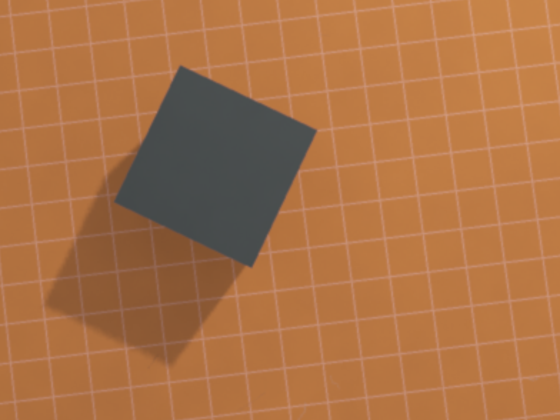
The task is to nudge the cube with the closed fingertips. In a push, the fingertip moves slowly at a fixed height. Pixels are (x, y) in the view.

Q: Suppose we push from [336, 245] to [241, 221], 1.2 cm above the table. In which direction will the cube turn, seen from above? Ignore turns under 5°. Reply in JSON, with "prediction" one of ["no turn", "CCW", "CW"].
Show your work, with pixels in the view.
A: In the view, it goes mostly left.
The center of mass is at [218, 171].
The push's line passes below the center of mass.
Pushing left, below the center of mass, turns it clockwise.
Answer: {"prediction": "CW"}
